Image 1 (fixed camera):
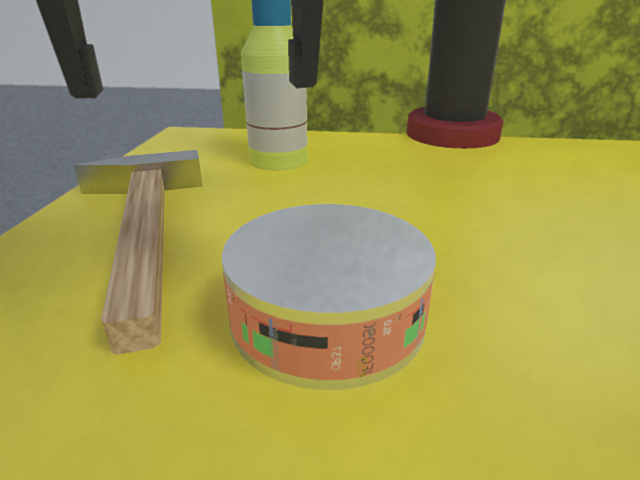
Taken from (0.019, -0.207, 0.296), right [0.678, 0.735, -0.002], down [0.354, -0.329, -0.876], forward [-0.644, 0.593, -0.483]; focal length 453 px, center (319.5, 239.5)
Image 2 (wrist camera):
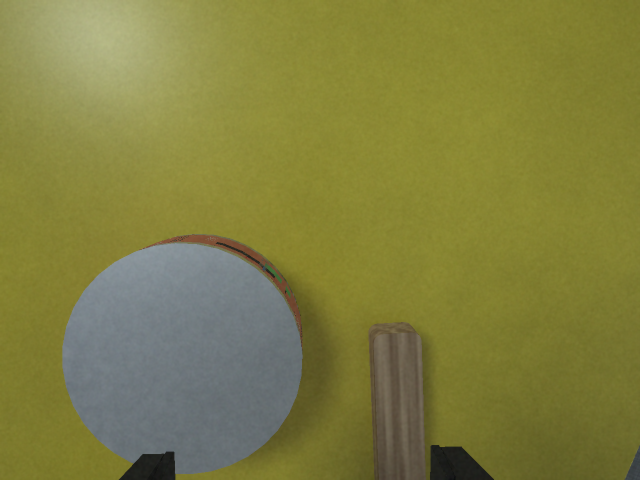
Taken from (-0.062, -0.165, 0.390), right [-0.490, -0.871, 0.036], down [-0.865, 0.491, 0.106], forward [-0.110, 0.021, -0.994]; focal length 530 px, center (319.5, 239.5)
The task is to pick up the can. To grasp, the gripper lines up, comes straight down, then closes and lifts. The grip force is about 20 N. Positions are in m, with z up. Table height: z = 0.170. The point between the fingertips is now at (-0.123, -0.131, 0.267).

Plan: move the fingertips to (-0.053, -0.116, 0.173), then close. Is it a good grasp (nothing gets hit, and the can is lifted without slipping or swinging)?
No.

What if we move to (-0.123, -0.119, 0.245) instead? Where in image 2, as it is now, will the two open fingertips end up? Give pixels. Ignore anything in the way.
(159, 451) and (376, 445)

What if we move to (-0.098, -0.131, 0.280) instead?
(101, 411) and (389, 405)

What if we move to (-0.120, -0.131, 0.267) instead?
(168, 464) and (423, 457)

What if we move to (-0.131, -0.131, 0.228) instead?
(216, 426) and (411, 422)

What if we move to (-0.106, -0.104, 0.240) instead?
(87, 420) and (301, 415)

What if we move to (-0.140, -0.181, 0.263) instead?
(386, 426) and (627, 420)
